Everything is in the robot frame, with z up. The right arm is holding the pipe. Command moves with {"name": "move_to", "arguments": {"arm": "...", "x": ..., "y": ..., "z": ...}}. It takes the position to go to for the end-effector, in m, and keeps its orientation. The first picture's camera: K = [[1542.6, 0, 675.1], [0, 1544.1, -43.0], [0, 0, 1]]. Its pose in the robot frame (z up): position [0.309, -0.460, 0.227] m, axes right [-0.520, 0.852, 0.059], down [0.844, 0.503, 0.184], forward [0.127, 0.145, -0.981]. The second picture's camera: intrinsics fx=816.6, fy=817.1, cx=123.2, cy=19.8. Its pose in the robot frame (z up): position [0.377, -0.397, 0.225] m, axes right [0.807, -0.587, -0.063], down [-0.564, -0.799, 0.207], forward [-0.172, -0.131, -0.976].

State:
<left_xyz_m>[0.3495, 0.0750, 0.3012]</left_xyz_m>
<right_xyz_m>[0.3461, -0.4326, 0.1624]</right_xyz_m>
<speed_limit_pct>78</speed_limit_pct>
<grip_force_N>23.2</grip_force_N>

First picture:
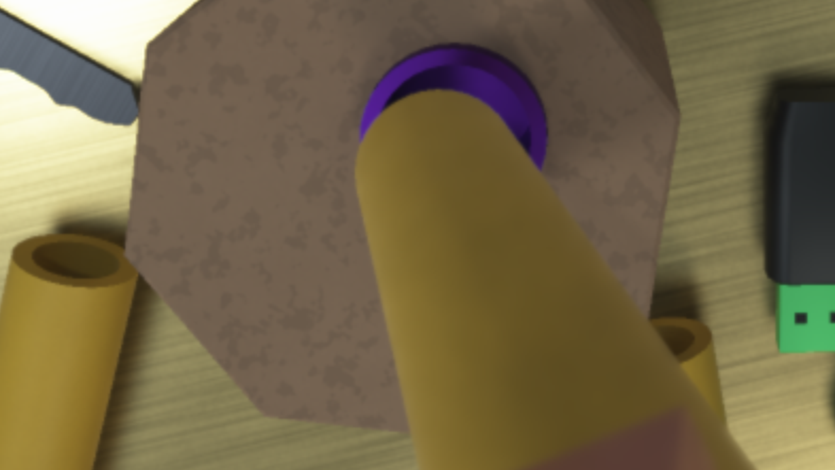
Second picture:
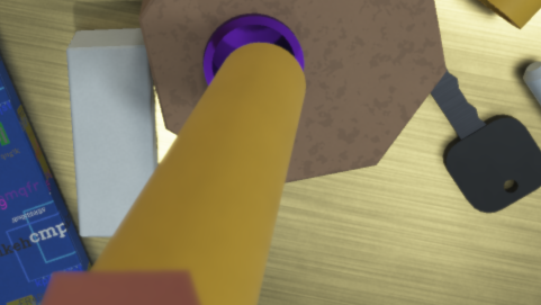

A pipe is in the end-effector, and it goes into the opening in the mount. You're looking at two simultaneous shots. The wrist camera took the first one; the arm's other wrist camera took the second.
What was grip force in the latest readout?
23.2 N
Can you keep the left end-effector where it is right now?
{"name": "move_to", "arguments": {"arm": "left", "x": 0.3495, "y": 0.0750, "z": 0.3012}}
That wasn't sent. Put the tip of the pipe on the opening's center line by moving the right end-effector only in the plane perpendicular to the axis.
{"name": "move_to", "arguments": {"arm": "right", "x": 0.3462, "y": -0.4317, "z": 0.1624}}
